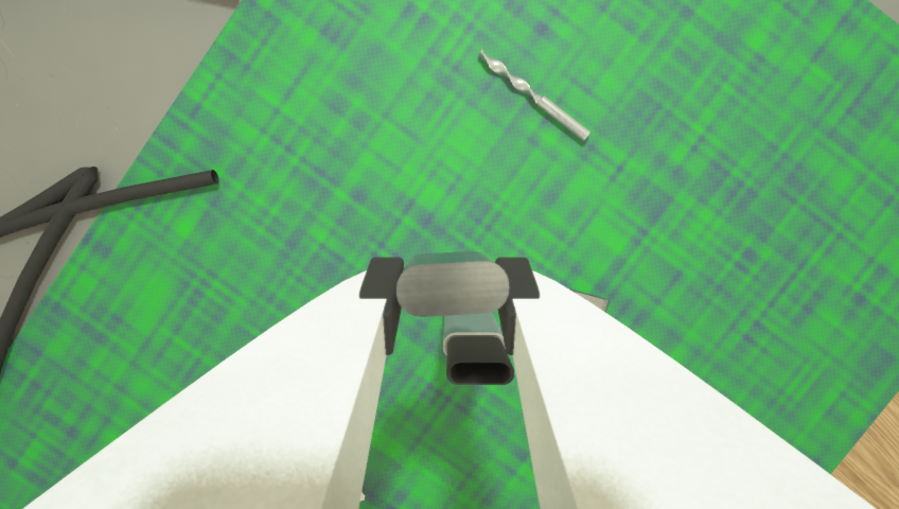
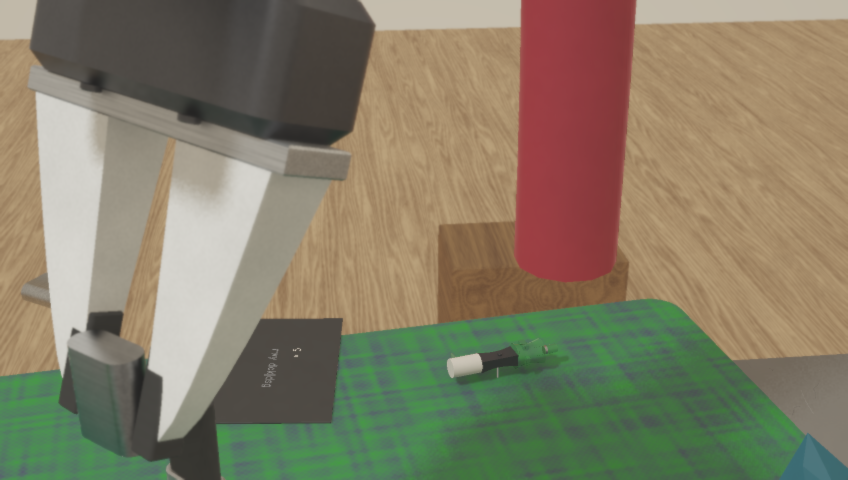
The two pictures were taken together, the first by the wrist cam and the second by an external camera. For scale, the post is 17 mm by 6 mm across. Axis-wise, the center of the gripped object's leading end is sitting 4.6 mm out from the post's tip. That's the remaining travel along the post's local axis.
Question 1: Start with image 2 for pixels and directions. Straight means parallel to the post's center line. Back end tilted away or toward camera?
away
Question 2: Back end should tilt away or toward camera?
toward
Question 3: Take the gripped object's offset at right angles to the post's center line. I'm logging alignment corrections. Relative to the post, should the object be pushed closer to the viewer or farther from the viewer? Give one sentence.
It should be pushed farther from the viewer.
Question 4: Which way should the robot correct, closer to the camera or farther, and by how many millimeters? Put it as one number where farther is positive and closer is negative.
+21 mm
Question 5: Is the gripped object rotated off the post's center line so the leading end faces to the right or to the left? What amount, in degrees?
right, 0.4°
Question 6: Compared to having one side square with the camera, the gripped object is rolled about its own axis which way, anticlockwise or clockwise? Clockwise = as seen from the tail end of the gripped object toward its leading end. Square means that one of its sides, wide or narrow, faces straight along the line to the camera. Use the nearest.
anticlockwise
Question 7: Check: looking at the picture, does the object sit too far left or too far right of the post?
Too far left
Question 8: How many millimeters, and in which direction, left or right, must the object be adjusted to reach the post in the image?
17 mm, right
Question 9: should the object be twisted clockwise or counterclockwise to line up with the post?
clockwise
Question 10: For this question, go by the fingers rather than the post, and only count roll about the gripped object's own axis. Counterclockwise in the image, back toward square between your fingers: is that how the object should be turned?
No
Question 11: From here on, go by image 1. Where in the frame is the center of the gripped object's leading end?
(448, 272)
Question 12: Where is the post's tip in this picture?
(480, 373)
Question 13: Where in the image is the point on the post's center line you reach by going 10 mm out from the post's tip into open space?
(483, 387)
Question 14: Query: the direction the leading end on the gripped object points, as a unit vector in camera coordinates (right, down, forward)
[-0.04, -0.09, 1.00]
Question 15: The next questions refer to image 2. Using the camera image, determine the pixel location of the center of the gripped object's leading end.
(118, 437)
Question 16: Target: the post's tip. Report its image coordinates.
(187, 395)
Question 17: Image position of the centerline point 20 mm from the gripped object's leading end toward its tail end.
(107, 361)
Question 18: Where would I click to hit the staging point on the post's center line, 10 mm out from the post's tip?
(183, 361)
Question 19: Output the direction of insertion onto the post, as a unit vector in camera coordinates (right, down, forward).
[0.00, 0.91, 0.42]
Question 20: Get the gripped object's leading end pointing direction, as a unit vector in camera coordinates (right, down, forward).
[0.02, 0.92, 0.38]
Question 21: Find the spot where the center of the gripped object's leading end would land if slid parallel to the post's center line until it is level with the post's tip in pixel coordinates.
(121, 454)
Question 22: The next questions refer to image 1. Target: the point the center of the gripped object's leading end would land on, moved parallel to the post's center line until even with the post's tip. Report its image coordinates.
(448, 270)
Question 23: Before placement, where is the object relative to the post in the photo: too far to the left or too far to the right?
It's too far to the left.
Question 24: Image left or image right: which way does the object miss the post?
Image left
